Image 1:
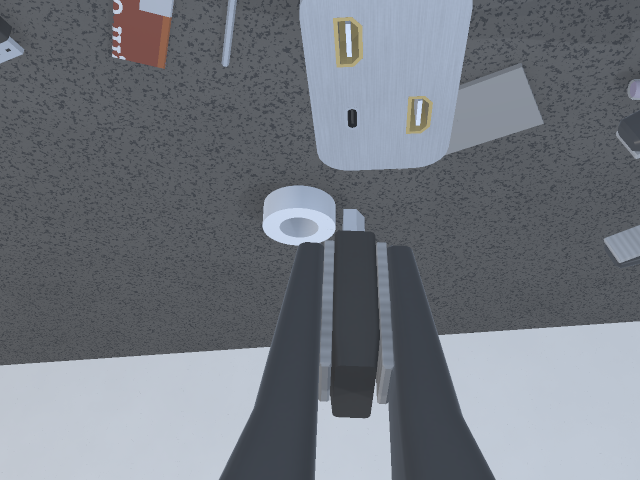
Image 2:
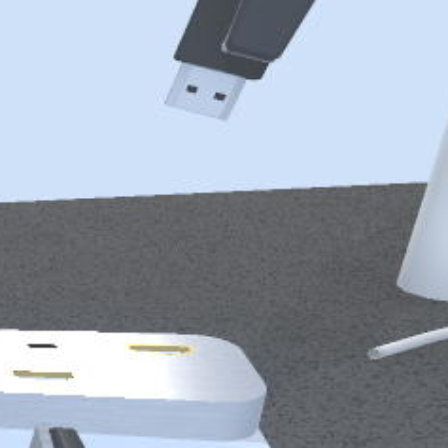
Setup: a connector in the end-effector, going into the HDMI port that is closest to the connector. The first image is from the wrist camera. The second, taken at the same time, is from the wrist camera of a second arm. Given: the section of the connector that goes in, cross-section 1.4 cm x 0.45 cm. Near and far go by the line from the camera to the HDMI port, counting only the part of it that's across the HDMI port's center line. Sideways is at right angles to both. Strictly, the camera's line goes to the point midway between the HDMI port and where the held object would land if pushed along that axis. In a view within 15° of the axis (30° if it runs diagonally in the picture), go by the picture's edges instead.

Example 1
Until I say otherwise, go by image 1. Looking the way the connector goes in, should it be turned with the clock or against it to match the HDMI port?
Against it
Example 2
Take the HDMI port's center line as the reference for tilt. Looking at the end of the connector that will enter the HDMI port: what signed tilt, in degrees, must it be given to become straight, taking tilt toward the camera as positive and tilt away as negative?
17°
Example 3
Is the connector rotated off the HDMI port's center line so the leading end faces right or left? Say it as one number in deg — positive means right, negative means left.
1
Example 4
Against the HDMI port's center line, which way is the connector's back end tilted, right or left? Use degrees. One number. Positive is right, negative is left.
-1
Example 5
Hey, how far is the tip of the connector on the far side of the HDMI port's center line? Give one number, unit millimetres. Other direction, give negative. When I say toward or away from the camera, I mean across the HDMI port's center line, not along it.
0
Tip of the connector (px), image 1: (352, 232)
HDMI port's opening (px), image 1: (348, 43)
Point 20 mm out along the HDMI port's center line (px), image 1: (350, 99)
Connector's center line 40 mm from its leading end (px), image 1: (353, 391)
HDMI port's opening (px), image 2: (159, 349)
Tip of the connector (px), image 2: (195, 112)
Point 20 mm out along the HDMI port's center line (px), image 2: (170, 276)
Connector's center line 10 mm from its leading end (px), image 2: (217, 65)
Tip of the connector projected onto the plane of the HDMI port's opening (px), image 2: (158, 349)
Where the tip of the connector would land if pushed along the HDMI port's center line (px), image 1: (348, 43)
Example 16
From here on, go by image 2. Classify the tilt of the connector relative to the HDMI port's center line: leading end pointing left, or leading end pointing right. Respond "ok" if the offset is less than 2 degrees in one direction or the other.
Left
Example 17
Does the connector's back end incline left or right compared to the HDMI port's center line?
Right
